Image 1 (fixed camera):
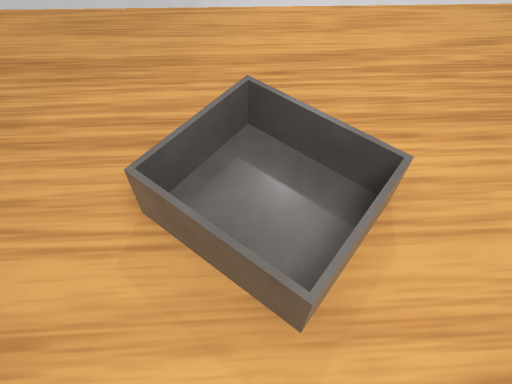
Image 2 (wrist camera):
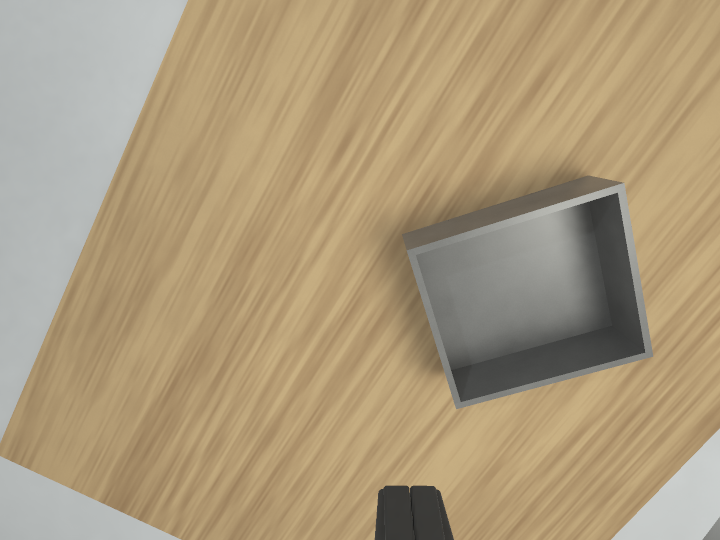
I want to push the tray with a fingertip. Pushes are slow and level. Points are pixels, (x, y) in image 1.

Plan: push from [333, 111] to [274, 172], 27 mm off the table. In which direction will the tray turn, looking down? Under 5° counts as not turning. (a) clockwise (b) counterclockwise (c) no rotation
c
